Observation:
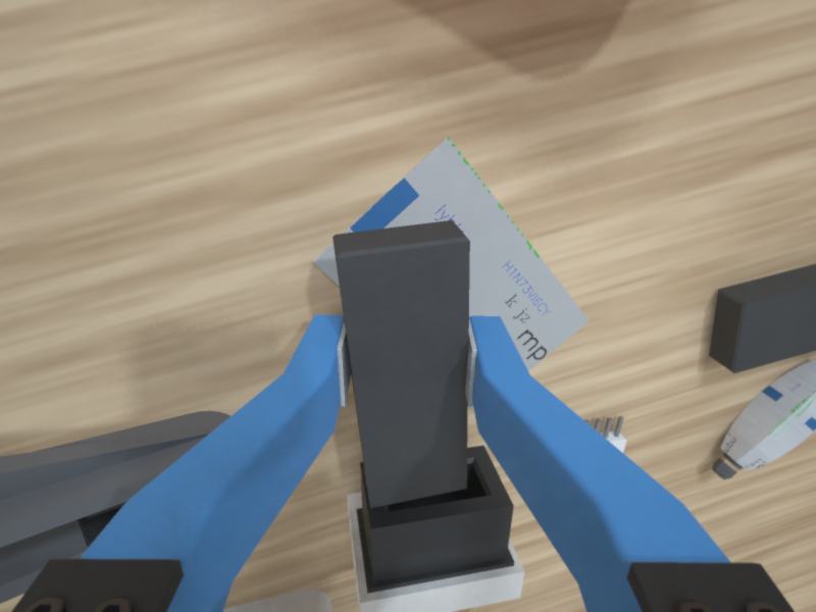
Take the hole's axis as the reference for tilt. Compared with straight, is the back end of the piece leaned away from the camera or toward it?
Toward the camera
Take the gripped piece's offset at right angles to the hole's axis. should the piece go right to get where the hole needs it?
yes
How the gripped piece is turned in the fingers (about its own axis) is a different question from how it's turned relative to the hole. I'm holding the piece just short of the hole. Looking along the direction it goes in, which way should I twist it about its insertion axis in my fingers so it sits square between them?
Clockwise
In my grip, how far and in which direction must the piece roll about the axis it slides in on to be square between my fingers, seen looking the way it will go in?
12° clockwise
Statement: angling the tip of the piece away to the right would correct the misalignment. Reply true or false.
false
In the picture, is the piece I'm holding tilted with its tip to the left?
No
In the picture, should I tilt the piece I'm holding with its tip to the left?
Yes
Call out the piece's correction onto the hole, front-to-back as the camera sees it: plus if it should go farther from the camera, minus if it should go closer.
+4.8 mm
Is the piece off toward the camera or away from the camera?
toward the camera
